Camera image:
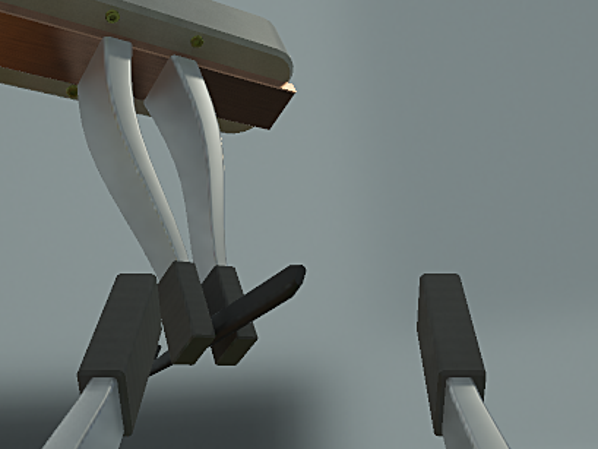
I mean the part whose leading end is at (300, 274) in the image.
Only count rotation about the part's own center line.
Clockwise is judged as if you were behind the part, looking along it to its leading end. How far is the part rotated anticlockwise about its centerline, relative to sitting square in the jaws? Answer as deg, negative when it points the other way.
28.2
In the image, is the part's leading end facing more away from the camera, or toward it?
toward
